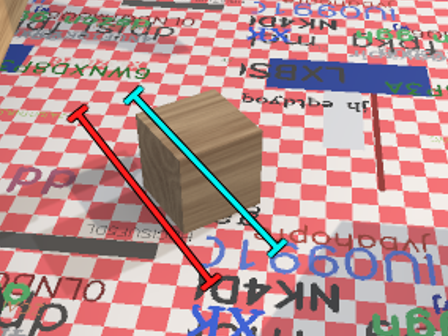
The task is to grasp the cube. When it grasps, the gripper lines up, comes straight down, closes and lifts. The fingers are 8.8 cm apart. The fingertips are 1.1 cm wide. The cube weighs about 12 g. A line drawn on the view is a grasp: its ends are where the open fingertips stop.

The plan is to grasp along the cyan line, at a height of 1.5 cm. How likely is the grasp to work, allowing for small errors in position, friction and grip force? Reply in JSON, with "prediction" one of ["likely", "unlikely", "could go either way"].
{"prediction": "likely"}
